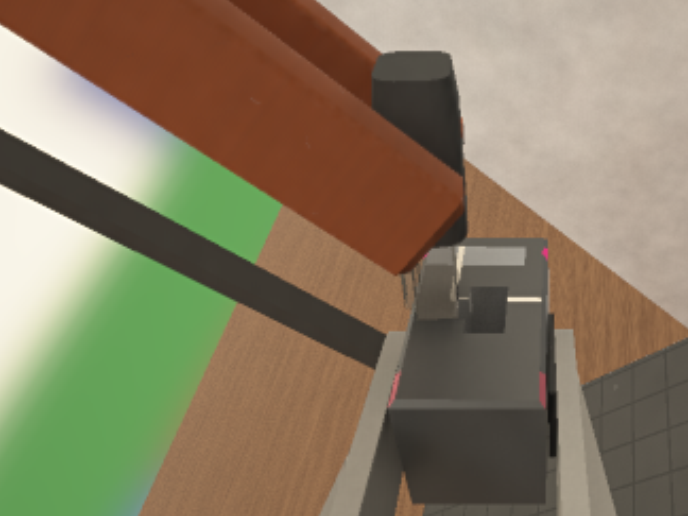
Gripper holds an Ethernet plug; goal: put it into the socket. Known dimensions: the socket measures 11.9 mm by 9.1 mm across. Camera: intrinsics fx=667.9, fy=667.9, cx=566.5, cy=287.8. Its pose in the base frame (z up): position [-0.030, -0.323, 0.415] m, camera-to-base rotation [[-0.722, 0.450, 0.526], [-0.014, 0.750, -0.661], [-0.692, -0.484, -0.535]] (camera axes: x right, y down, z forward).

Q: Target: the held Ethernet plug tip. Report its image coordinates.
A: (438, 299)
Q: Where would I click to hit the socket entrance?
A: (486, 309)
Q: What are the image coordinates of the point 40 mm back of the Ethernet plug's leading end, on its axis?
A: (413, 66)
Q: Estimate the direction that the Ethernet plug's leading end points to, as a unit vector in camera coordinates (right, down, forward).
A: [-0.02, 0.82, 0.57]
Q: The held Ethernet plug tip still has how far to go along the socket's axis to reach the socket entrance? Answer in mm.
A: 1.4 mm
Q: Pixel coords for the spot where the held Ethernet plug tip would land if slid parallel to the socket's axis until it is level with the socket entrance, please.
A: (439, 305)
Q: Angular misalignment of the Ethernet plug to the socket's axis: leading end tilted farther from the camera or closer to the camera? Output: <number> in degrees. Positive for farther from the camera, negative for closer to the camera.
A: -7
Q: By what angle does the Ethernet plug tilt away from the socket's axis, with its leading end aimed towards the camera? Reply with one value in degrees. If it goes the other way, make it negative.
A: 7
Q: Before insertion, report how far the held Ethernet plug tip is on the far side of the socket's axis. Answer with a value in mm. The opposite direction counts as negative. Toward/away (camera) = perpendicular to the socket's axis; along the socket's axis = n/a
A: 2.2
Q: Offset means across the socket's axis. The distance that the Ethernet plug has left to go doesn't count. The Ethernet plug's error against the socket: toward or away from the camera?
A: Away
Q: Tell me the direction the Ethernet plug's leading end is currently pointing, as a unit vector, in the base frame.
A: [0.68, 0.24, -0.69]
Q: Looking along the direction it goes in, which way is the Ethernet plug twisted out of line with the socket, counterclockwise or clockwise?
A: It's twisted 7° counterclockwise out of line.
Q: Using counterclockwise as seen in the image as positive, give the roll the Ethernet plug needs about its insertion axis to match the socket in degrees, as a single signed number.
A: -7
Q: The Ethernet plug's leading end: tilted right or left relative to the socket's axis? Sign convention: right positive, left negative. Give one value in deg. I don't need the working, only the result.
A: -1
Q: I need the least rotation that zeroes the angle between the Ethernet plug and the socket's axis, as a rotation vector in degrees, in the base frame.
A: [-5, 0, -5]
